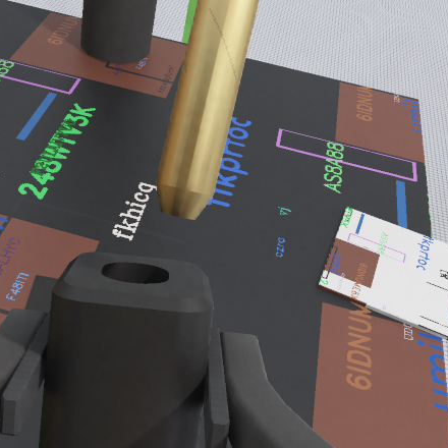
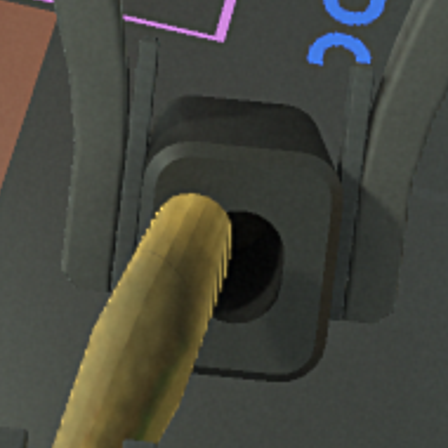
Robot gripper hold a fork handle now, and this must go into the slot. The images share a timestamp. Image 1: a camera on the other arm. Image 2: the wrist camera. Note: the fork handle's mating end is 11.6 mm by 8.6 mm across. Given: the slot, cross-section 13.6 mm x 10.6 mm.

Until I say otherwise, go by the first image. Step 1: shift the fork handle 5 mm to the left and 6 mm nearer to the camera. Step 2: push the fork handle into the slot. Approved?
Not yet. That move goes the wrong way. Tilt the fork handle's tail end 7° to the left and 5° nearer to the camera, pivoting on its leading end. Move the fork handle 5 mm to the left and 6 mm further from the camera. Then push it straight in.

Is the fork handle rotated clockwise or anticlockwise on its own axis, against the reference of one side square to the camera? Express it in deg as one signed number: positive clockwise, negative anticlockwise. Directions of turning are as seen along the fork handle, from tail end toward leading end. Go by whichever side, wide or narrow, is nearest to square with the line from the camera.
-2

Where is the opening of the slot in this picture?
(135, 272)

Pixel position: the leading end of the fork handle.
(177, 215)

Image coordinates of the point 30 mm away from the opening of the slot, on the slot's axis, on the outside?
(154, 79)

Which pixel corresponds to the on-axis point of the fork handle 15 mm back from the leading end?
(201, 115)

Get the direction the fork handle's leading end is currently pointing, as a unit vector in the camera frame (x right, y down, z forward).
[-0.23, 0.97, 0.03]

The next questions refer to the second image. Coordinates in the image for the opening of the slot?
(237, 267)

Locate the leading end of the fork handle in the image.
(195, 234)

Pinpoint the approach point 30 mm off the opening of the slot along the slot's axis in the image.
(244, 346)

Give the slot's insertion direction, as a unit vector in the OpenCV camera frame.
[0.04, -0.18, 0.98]

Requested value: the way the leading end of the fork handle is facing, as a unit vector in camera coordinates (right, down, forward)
[0.17, -0.25, 0.95]

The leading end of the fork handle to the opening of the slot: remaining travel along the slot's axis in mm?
11 mm

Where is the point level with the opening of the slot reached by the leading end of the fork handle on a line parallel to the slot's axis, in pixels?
(195, 212)

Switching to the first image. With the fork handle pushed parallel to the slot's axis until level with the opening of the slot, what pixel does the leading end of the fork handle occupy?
(170, 285)

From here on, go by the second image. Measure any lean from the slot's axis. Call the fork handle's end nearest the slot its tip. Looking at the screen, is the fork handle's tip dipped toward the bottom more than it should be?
No

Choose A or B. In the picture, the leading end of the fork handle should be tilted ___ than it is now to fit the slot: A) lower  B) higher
A
